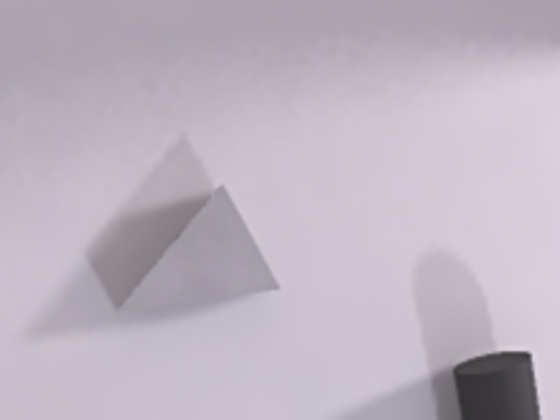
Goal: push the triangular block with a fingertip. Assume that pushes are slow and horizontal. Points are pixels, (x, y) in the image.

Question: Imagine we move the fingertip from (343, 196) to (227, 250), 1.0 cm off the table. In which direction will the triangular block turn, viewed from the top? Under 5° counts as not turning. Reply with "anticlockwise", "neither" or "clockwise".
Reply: neither
